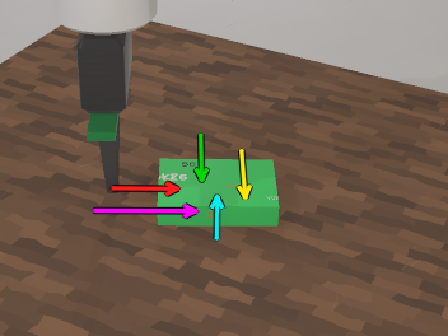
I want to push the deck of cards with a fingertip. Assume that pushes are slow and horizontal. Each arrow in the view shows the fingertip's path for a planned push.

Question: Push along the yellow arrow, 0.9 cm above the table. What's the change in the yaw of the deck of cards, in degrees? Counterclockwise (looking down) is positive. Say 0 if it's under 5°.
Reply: -40
